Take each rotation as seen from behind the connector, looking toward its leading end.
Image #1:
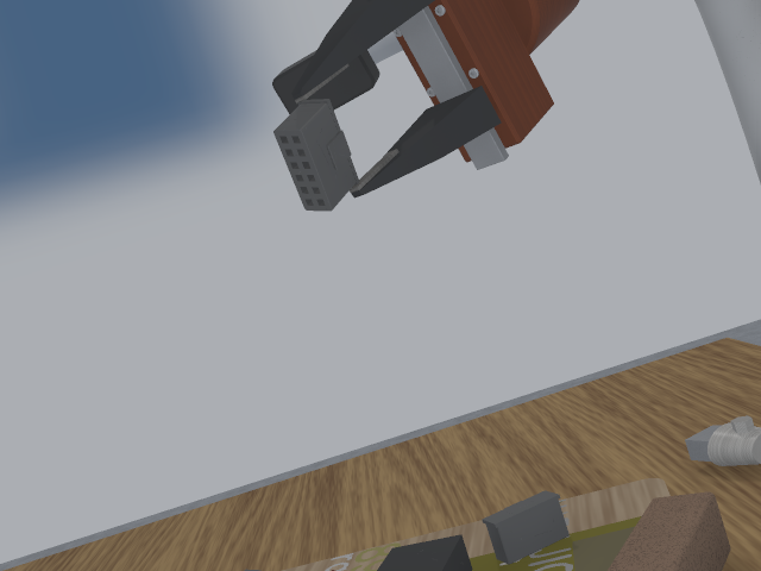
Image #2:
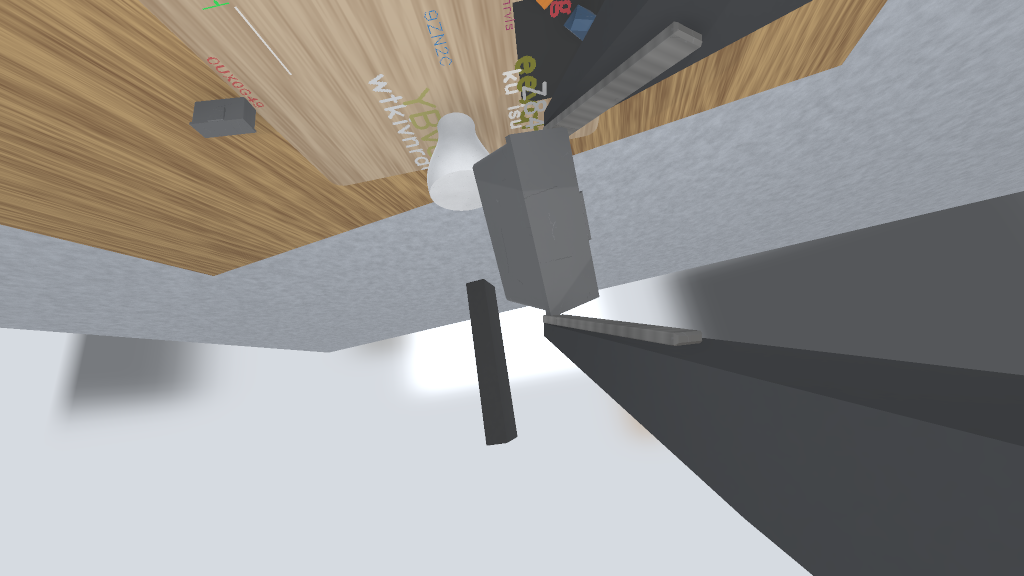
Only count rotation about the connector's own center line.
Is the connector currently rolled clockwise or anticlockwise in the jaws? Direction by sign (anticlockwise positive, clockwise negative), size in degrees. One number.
18
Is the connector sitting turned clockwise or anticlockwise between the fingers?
anticlockwise
